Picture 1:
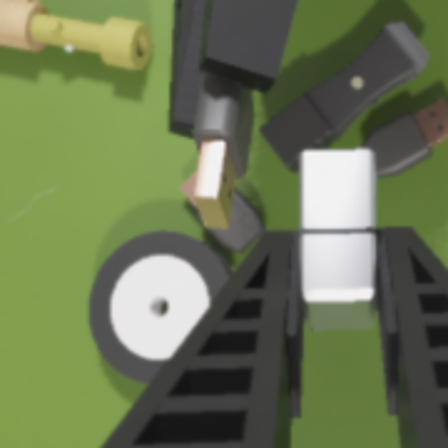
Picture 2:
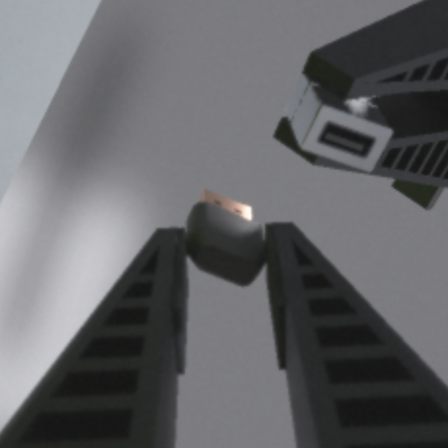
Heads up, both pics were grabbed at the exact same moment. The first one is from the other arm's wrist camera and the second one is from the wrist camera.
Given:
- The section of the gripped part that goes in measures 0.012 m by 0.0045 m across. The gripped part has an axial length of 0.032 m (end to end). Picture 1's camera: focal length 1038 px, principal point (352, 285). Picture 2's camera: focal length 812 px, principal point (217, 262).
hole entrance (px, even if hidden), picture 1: (339, 174)
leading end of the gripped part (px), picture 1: (211, 213)
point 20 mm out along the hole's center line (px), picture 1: (338, 66)
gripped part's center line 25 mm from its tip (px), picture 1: (228, 100)
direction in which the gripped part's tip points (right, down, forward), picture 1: [-0.08, 0.90, -0.42]
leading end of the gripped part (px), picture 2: (223, 206)
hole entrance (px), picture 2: (346, 140)
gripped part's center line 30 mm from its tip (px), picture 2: (226, 262)
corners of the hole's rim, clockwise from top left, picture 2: (327, 122), (374, 139), (365, 157), (318, 140)
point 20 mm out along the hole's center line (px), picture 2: (368, 180)
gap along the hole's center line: 2.2 mm
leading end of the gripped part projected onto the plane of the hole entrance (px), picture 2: (222, 201)
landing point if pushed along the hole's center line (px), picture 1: (210, 224)
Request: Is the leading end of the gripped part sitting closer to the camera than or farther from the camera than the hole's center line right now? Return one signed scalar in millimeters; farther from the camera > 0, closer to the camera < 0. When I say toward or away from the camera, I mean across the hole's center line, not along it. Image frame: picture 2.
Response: 4.1
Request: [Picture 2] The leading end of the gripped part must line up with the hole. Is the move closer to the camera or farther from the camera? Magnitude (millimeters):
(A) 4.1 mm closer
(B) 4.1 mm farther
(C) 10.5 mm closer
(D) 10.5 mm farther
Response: A
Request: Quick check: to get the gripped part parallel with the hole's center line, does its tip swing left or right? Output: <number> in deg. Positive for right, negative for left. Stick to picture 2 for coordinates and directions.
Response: -2
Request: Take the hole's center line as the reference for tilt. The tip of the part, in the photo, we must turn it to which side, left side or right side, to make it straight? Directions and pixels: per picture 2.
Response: left
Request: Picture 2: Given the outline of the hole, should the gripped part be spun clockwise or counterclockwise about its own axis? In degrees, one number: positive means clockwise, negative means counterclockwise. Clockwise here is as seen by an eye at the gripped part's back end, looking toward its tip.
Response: -3
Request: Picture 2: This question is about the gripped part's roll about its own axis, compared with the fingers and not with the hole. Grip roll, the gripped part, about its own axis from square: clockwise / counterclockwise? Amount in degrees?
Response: clockwise, 27 degrees
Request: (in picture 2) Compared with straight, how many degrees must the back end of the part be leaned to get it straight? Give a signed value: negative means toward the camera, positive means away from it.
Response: +8°
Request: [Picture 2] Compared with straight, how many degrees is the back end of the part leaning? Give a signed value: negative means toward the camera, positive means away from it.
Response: -8°
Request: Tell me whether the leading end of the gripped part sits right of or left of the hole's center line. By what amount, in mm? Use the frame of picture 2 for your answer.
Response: left, 31.9 mm
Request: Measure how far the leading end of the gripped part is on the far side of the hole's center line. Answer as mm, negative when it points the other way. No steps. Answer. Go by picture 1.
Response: 23.5
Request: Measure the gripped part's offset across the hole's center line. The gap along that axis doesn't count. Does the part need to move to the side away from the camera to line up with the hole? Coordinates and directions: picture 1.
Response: No
